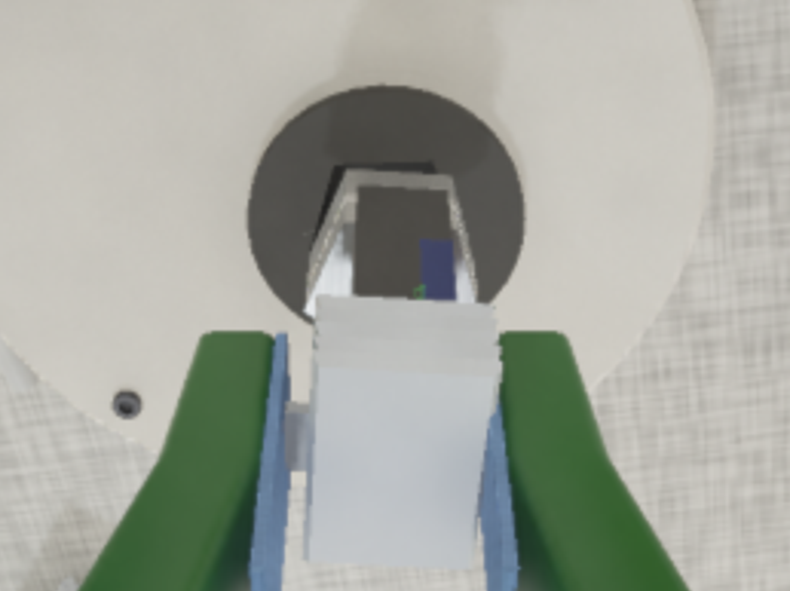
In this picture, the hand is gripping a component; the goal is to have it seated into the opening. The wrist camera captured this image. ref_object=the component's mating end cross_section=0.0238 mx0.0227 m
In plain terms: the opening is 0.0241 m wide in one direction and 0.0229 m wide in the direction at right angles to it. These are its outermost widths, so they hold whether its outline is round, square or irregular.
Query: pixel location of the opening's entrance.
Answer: (386, 224)

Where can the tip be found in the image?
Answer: (394, 231)

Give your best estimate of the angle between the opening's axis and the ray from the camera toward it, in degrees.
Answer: 25°

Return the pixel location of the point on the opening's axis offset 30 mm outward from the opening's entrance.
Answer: (384, 317)

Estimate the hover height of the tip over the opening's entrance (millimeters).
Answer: 12 mm

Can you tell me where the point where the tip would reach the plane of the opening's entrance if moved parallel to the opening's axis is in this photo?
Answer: (394, 197)

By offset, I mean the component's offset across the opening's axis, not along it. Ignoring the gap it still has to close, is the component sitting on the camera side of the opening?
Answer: Yes

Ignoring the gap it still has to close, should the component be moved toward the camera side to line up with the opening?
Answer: No

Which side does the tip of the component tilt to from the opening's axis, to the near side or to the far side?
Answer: Near side

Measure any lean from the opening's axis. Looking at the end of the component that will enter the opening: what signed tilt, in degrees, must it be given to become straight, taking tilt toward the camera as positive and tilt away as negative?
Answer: -4°

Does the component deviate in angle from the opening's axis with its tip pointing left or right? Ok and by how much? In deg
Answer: 0°

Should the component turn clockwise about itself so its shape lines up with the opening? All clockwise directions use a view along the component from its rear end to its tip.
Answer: No

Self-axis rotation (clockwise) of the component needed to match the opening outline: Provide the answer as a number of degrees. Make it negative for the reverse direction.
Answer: -6
